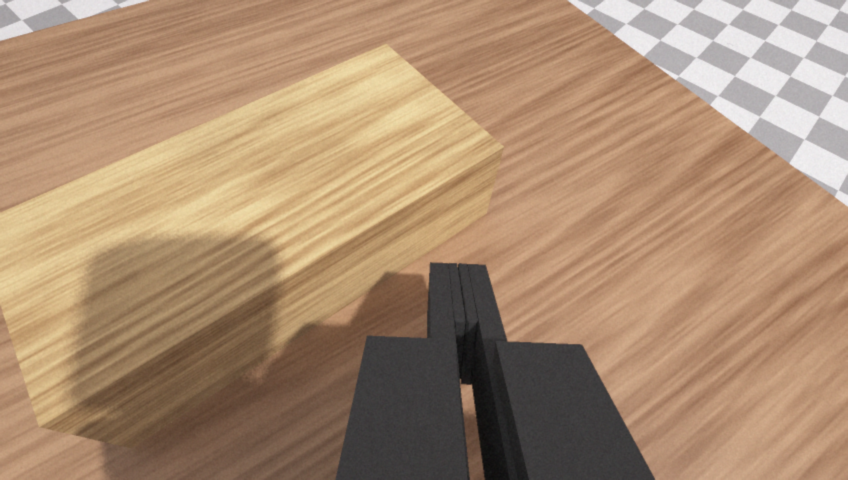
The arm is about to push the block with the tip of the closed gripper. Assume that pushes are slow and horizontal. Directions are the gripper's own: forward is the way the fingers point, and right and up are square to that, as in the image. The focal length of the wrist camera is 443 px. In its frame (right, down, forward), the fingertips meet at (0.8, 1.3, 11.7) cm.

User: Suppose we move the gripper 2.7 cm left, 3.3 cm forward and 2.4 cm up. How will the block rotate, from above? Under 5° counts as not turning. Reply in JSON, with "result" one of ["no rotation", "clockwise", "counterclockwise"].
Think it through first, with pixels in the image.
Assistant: The push goes from (455, 290) to (367, 168).
In the image, it goes mostly up.
The center of mass is at (276, 217). Projected to the push's height, it's at (265, 193).
The push's line passes right of the center of mass.
Pushing up, right of the center of mass, turns it counterclockwise.
Answer: {"result": "counterclockwise"}

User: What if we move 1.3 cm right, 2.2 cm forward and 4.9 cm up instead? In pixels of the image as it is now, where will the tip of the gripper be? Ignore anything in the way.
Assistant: (512, 91)

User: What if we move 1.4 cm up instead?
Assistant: (459, 243)

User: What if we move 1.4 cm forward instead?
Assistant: (452, 266)

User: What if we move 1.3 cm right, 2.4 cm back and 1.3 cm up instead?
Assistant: (532, 291)
